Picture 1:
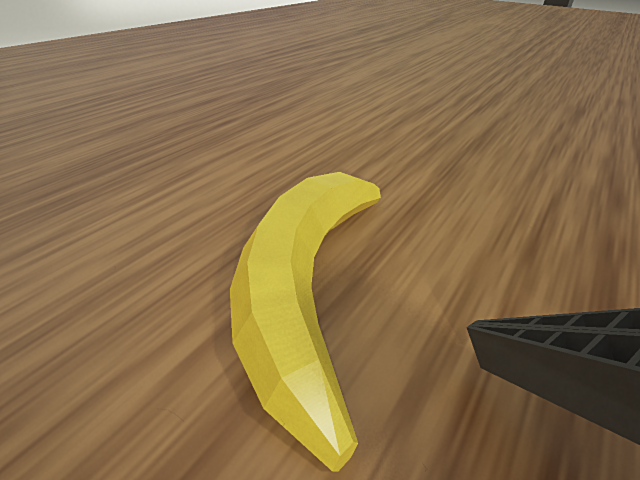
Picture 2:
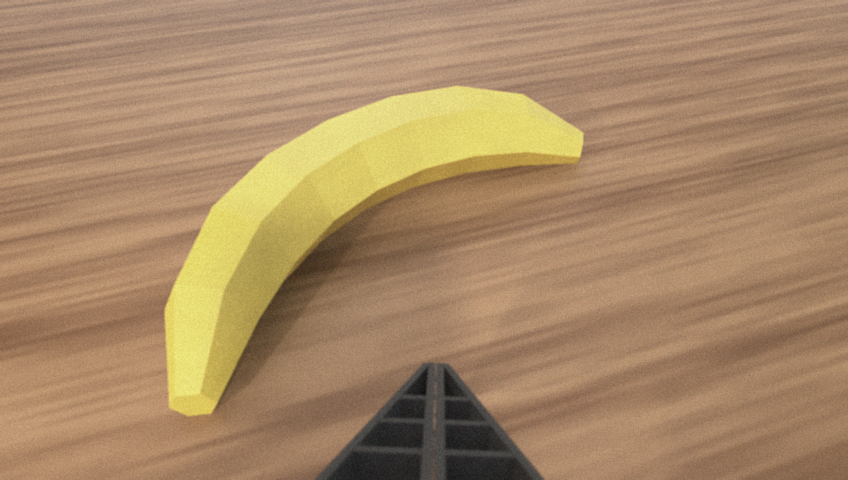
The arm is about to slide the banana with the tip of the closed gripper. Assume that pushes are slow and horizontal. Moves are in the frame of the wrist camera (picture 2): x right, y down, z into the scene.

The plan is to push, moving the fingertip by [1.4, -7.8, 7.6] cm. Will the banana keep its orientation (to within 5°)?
No.
